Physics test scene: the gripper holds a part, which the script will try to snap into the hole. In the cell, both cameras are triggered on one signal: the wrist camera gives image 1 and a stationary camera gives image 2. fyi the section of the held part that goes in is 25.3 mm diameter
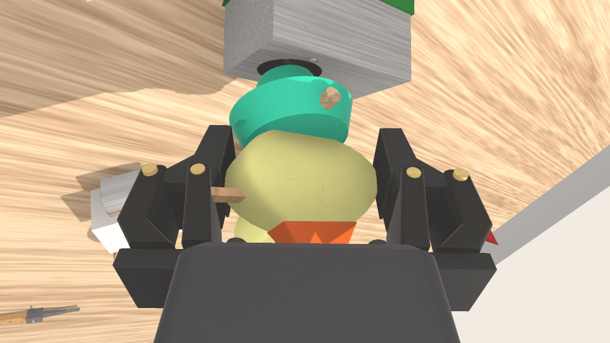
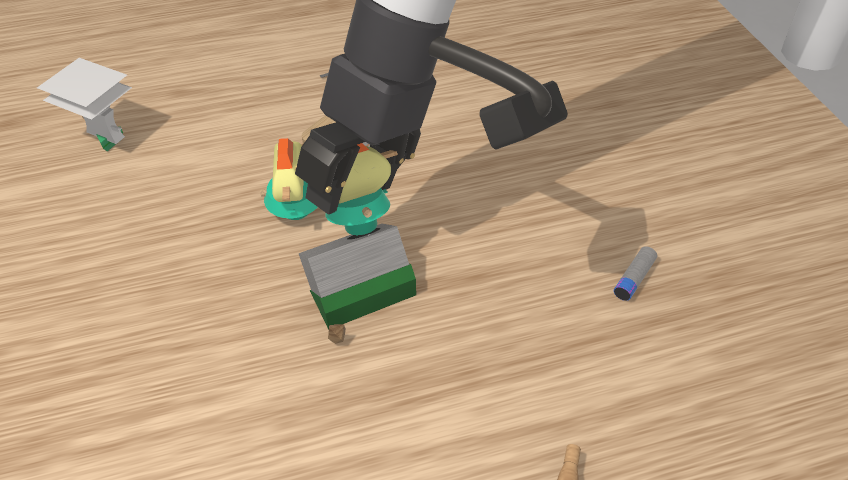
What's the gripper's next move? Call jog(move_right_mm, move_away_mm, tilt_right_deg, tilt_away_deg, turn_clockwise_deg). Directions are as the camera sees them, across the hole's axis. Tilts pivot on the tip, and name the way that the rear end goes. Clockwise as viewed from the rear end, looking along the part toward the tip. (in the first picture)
jog(1.6, -1.7, -10, 20, 0)
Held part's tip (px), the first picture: [285, 84]
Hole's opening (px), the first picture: [289, 71]
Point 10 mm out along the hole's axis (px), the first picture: [289, 94]
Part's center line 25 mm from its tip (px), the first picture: [295, 135]
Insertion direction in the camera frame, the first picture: [0.01, -1.00, 0.08]
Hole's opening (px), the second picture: [363, 233]
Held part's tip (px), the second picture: [361, 227]
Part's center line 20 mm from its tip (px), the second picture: [356, 204]
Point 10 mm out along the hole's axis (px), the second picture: [359, 221]
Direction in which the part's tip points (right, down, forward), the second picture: [0.13, 0.85, 0.50]
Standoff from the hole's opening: 4.9 mm
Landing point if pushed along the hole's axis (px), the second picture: [363, 233]
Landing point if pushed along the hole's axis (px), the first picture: [285, 72]
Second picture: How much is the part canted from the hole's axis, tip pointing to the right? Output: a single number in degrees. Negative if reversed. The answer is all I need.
-6
